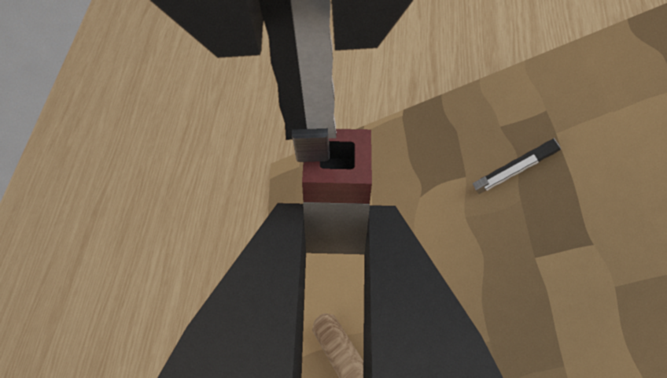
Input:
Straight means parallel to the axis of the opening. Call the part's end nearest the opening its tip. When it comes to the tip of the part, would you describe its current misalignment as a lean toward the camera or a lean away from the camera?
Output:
Away
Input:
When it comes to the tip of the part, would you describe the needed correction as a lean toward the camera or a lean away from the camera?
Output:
Toward
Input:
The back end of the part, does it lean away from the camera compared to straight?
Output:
No
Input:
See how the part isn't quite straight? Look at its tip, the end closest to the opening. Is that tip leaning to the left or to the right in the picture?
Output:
Right
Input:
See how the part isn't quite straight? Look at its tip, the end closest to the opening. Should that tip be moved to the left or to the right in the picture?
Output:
Left
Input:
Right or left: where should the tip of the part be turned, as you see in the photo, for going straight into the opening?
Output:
left
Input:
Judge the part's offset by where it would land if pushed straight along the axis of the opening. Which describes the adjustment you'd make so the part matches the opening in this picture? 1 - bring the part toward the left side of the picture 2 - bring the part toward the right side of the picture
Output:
2
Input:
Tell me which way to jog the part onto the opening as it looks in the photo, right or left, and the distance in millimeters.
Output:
Right, 4.1 millimeters
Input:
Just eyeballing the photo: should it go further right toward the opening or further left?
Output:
It should go further right.
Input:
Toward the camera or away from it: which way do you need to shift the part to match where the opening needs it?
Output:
Toward
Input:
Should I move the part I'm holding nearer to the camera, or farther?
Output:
I should move it nearer.
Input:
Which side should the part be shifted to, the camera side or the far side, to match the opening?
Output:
The camera side, 0.9 mm.
